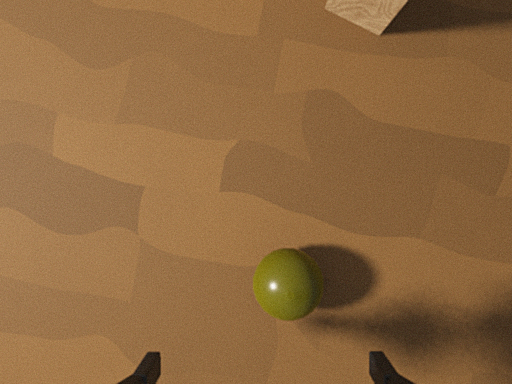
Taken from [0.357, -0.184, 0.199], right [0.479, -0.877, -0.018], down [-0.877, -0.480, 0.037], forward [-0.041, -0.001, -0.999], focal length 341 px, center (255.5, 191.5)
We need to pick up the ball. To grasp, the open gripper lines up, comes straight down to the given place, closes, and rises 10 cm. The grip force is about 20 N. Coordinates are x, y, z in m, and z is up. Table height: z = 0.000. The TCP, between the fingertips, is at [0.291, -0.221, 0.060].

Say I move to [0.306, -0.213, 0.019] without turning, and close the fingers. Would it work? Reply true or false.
true

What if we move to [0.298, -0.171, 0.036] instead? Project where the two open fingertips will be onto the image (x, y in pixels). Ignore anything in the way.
[92, 273] and [269, 272]

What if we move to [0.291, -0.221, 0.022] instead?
[182, 324] and [346, 323]

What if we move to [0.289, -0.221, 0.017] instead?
[182, 323] and [342, 322]

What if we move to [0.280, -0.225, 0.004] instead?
[187, 330] and [335, 329]
